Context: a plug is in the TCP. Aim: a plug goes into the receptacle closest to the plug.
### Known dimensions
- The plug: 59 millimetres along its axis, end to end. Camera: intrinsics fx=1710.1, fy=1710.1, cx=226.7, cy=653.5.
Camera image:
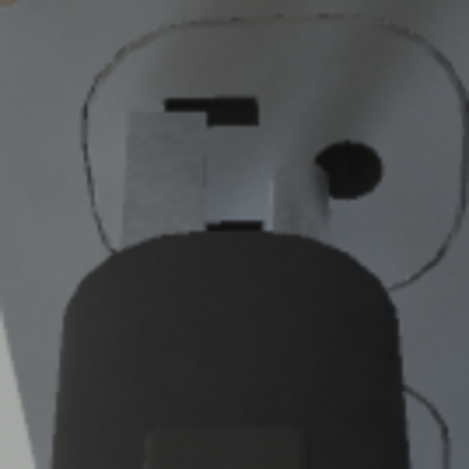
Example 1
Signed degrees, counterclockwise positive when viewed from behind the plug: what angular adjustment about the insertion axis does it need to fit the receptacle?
+3

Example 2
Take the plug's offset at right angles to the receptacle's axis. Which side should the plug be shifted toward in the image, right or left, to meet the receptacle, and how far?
Right, 3.9 mm

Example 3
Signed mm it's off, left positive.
3.9 mm
